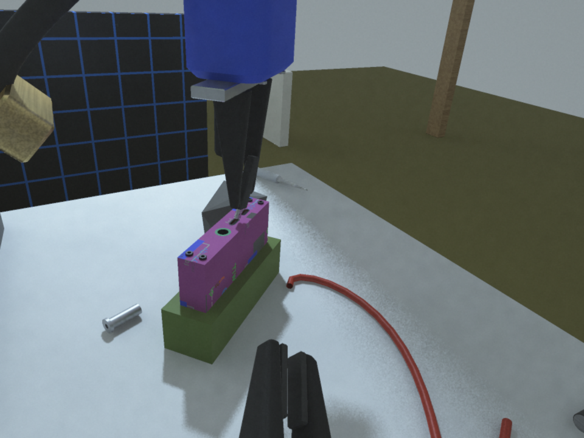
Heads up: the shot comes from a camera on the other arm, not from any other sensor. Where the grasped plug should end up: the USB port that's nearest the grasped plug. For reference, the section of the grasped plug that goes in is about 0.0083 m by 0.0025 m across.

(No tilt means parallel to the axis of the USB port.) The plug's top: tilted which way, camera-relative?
Away from the camera.
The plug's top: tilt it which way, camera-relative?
Toward the camera.
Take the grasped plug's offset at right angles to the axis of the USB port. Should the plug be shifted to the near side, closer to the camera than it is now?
No
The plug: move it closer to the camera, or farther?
Farther
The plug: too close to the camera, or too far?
Too close
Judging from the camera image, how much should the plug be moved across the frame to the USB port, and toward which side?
2.0 mm toward the left
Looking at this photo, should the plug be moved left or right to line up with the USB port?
It should be moved left.
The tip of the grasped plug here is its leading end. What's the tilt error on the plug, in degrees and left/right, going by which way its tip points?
14° left
